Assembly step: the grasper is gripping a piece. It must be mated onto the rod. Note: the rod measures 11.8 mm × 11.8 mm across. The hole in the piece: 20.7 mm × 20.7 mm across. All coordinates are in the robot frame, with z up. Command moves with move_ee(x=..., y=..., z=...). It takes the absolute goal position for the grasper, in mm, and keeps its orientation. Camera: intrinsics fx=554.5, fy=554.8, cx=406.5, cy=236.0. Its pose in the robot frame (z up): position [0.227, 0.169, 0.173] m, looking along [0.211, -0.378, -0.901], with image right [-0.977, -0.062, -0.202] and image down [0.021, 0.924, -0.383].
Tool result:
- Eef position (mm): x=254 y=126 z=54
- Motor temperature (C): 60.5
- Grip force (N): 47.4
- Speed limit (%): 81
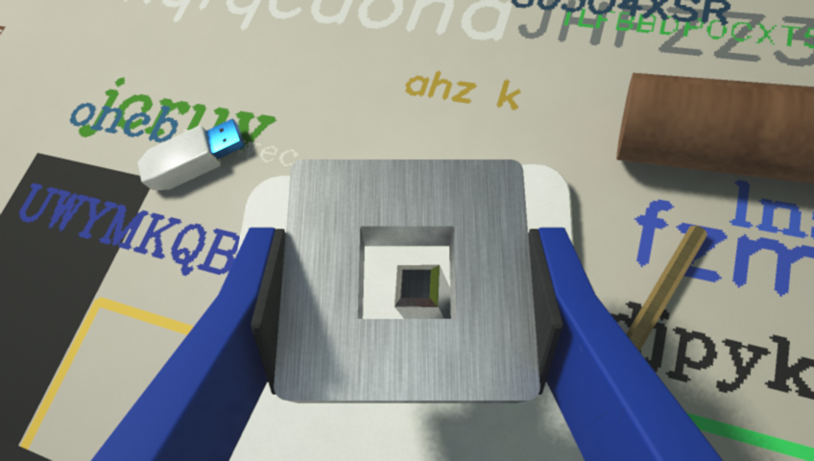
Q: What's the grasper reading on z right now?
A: 54
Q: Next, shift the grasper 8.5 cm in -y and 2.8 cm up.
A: move_ee(x=254, y=41, z=82)
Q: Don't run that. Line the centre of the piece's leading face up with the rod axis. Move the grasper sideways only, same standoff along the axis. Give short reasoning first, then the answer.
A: Now at x=254 y=126 z=54
Move by x=1 y=-5 z=0
x: 254 + 1 = 255
y: 126 - 5 = 121
z: 54 + 0 = 54
Answer: move_ee(x=255, y=121, z=54)
